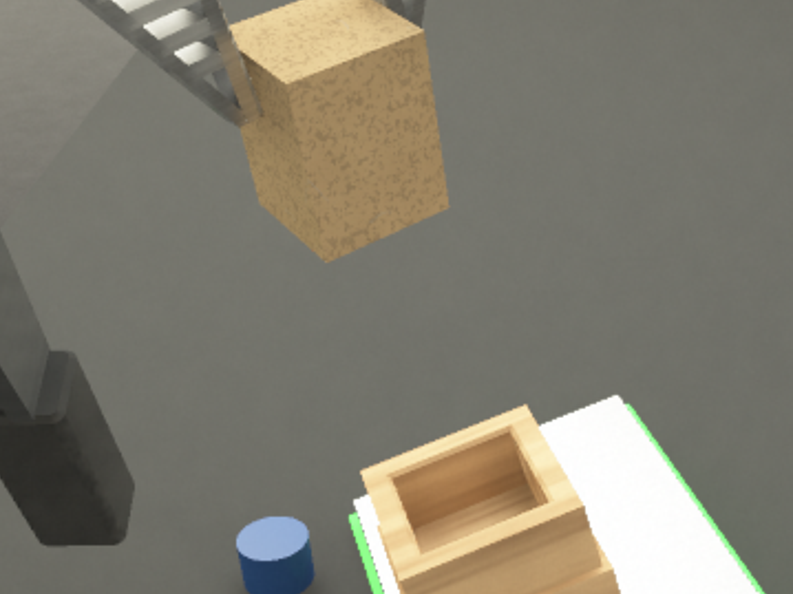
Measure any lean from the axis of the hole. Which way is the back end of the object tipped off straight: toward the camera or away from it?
The back end is tipped toward the camera.

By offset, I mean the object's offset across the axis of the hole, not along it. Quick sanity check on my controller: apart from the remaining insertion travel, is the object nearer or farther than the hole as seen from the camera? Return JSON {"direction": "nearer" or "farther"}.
{"direction": "farther"}

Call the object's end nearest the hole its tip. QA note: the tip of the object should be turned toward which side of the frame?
Right

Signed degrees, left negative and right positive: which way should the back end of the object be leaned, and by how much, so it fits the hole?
-8°

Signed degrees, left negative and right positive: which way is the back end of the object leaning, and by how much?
+8°

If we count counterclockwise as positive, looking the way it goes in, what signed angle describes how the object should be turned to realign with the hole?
-17°

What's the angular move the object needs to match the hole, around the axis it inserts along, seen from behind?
17 degrees clockwise

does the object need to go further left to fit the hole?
no
